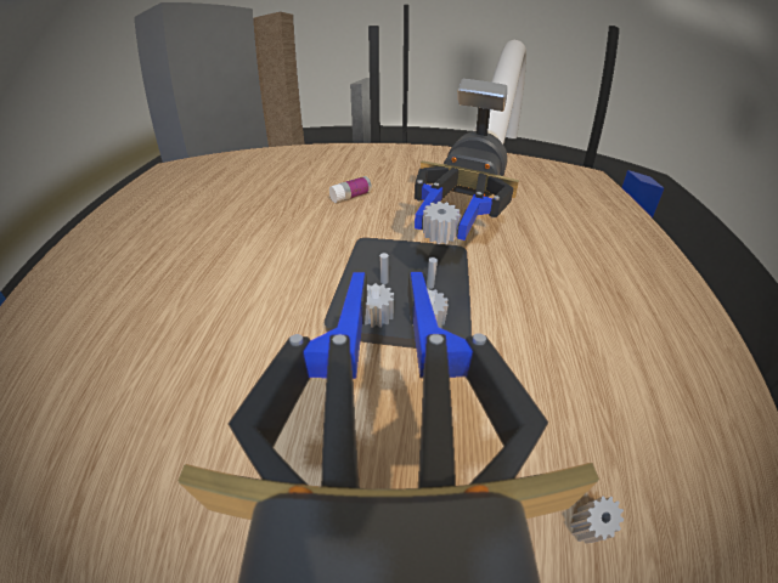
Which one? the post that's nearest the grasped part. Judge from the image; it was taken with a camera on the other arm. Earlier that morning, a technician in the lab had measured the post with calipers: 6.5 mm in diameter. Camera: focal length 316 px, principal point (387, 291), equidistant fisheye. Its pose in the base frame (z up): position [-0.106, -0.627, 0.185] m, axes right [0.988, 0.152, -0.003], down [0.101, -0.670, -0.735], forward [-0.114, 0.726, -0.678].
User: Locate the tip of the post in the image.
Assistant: (433, 260)
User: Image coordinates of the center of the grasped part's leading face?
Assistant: (440, 233)
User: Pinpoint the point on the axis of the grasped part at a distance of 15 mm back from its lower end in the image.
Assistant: (441, 216)
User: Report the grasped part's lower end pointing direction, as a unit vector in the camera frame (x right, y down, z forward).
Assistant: [0.05, 0.66, 0.75]
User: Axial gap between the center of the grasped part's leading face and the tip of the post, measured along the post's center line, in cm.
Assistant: 2.1 cm
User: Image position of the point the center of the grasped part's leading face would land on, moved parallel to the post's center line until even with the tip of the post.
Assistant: (437, 255)
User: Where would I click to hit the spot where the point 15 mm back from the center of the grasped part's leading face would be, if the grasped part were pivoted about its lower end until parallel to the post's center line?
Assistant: (442, 215)
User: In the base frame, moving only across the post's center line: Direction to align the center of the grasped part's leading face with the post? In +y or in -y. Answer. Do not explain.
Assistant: -y
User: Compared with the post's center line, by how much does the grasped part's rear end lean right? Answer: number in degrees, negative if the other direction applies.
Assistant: -2
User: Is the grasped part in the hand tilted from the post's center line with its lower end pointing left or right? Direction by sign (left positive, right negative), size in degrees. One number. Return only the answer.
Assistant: -2
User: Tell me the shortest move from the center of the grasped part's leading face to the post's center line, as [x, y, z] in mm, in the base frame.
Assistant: [-3.5, -6.5, 0.0]
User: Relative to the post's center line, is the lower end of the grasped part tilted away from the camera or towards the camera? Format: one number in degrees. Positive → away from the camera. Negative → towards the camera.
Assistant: 7
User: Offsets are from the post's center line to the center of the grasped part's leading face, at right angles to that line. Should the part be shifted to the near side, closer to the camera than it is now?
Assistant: Yes
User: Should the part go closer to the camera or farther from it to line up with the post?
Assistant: Closer
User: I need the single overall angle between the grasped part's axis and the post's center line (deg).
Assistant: 7°
